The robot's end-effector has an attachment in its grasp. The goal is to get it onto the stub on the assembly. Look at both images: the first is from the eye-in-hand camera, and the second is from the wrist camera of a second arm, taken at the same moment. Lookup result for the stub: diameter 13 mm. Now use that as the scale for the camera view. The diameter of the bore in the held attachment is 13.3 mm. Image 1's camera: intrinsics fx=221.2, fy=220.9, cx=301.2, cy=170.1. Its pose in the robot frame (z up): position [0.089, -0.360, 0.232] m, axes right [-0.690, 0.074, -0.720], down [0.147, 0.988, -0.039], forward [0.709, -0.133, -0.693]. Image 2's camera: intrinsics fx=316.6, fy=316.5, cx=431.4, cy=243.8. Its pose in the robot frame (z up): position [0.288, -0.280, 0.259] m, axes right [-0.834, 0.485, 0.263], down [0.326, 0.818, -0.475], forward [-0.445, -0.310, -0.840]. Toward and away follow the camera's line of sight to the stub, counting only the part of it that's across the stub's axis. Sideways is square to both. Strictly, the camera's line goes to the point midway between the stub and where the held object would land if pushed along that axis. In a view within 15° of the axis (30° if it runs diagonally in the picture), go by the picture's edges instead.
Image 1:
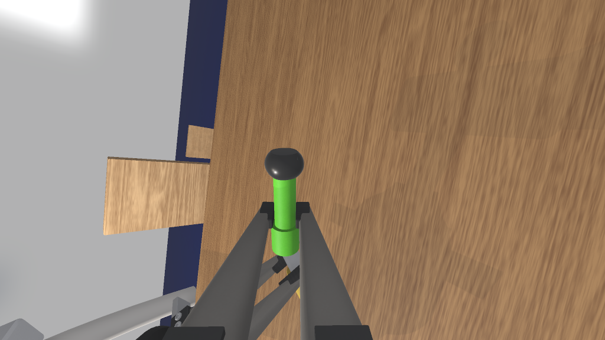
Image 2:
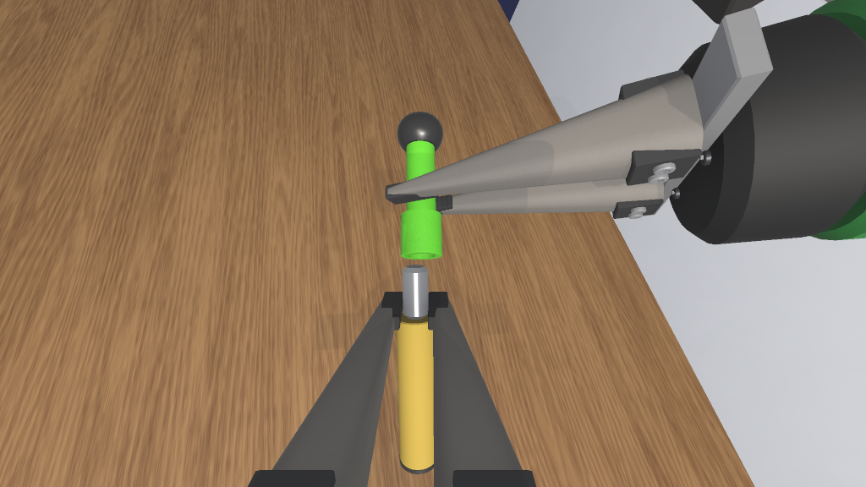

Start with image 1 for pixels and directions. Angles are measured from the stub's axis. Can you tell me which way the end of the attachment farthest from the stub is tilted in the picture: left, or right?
Right
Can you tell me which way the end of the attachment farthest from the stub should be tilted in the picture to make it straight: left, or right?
Left
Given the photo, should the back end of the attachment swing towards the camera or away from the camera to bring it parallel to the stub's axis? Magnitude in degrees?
towards, 1 degree
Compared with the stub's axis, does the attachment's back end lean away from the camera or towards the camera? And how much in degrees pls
away, 1 degree
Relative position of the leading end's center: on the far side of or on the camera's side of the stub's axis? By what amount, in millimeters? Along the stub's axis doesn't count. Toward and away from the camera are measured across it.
camera's side, 4 mm
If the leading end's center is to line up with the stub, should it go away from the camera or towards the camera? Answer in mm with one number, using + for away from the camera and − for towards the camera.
+4
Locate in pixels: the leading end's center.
(285, 246)
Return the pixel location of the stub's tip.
(287, 247)
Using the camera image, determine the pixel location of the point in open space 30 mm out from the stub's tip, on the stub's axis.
(274, 220)
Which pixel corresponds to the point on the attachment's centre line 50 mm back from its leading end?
(284, 186)
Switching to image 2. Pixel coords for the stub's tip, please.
(414, 266)
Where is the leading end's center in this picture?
(421, 256)
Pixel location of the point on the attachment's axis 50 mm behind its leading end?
(420, 163)
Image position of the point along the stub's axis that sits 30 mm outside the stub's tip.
(413, 206)
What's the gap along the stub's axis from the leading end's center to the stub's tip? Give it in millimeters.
5 mm
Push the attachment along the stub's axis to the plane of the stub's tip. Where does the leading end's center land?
(421, 266)
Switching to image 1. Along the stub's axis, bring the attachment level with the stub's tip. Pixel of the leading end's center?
(288, 251)
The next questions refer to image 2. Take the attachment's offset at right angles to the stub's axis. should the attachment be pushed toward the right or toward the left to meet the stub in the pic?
toward the left
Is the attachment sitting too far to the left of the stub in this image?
No
